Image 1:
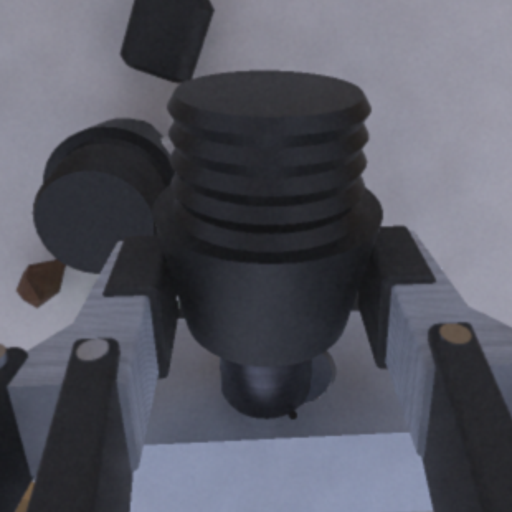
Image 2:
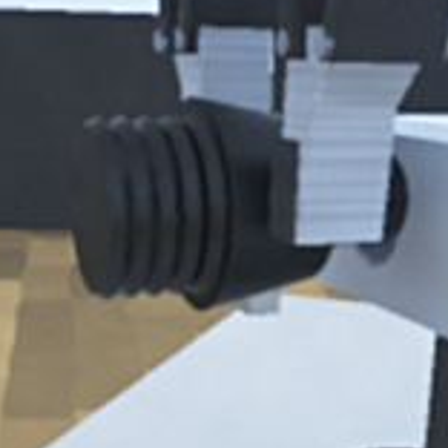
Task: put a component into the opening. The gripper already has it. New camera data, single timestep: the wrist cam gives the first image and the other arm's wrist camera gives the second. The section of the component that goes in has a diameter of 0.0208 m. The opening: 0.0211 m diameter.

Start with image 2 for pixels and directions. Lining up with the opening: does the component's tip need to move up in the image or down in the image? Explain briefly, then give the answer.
Tip at [386, 197], opening at [373, 218]
Gap along the axis ≈ 0.5 mm
Pushed straight in, it lands at [388, 197]
Its miss has a component of 20.4 px up in the image
Scale that way ≈ 4.36 px/mm
Offset = 20.4 / 4.36 = 4.7 mm
=> down

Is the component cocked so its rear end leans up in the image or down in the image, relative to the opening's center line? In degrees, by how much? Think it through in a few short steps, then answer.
Tip at [386, 197]
50 mm back along its center line: [179, 206]
If it were straight, that would be at [182, 202]
The difference has a component of 3.3 px down in the image
At about 4.75 px/mm, that's 3.3 / 4.75 = 0.7 mm
Its rear end leans asin(0.7 / 50) = 1° that way, so its tip points up in the image
=> down, 1°

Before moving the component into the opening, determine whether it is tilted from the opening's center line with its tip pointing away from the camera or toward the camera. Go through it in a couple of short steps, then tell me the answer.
Tip at [386, 197]
50 mm back along its center line: [179, 206]
If it were straight, that would be at [182, 202]
The difference has a component of 3.0 px away from the camera
At about 1.66 px/mm, that's 3.0 / 1.66 = 1.8 mm
Its rear end leans asin(1.8 / 50) = 2° that way, so its tip points toward the camera
=> toward

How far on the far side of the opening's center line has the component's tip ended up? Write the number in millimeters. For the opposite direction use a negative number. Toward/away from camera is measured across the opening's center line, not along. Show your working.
Image 2: tip at [386, 197], opening at [373, 218]
Image 1: tip at [265, 385], opening at [288, 368]
Let g be the gap along the axis, d the offset away from image 2's camera, and s the offset downward in image 2
s ≈ -4.7 mm
In image 2 it looks -2.9 mm out along the axis: 0.86 g + 0.51 d + 0.01 s = -2.9
In image 1 it looks -5.3 mm across the axis (right is positive): 0.97 d - 0.23 s = -5.3
Solving: g = 0.6 mm, d = -6.6 mm
=> -6.6
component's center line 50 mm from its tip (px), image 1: [268, 188]
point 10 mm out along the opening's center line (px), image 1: [287, 335]
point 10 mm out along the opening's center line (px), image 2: [336, 219]
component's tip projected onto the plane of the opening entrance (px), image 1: [265, 386]
